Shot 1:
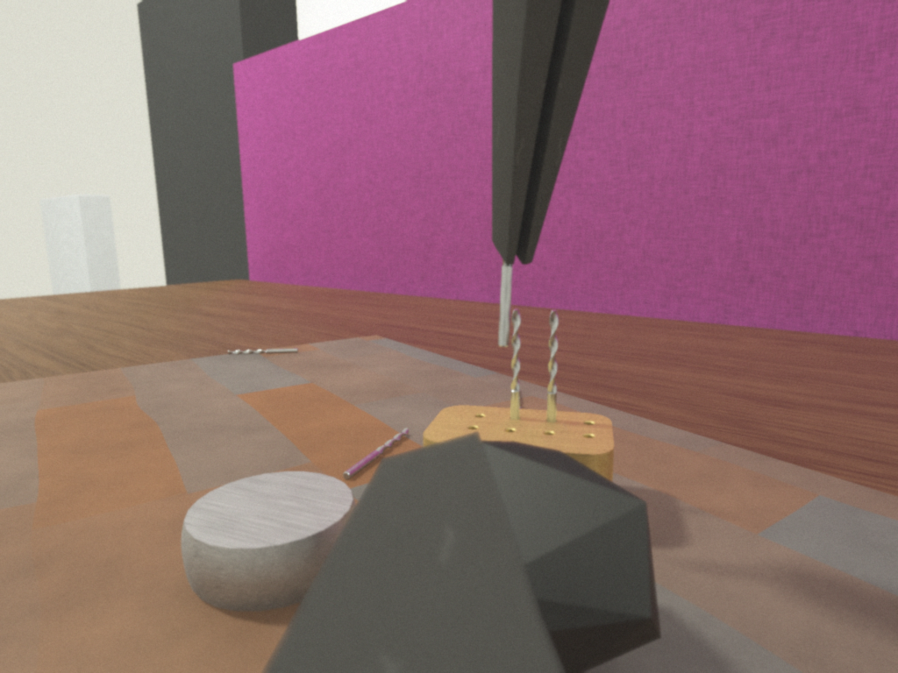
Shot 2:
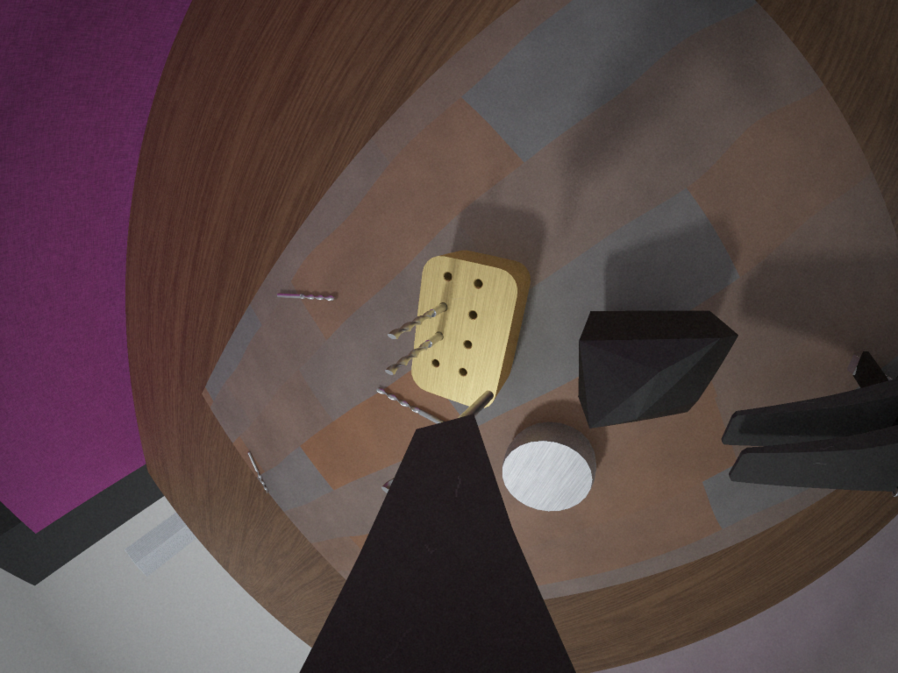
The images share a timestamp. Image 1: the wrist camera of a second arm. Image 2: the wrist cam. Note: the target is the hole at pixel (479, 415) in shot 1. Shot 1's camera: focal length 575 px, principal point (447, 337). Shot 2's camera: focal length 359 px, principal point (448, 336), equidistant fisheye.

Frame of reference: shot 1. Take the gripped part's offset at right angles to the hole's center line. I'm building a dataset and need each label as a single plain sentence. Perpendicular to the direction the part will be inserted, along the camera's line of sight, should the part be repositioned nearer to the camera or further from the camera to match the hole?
It should be repositioned further from the camera.
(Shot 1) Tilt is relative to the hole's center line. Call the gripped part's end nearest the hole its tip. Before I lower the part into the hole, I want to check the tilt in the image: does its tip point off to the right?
No
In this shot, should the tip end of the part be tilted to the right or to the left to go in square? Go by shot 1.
It should be tilted to the right.
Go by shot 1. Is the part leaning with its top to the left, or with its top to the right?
Top to the right
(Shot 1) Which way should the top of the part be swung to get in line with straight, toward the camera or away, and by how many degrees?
Toward the camera, 5.2°
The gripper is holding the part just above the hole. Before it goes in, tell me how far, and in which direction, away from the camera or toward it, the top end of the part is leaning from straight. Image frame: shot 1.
5.2 degrees, away from the camera
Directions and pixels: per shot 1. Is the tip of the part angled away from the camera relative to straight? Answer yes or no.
no
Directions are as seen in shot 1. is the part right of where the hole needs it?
yes
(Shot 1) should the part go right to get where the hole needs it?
no
